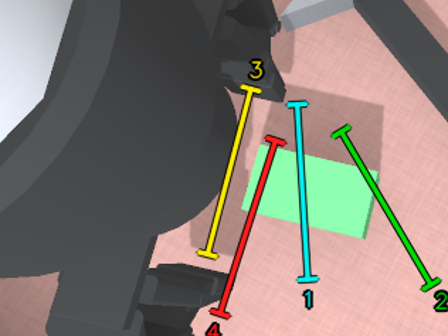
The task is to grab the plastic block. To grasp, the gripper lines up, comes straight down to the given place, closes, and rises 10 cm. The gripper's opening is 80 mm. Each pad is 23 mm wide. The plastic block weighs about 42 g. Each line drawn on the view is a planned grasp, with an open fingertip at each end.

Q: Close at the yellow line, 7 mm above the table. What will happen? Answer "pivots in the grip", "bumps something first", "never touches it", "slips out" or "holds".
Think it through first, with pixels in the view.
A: Open fingertips: (207, 254) and (250, 88)
Way in: clear.
Between the pads: nothing. They close 5 mm to the side of it.
Answer: never touches it
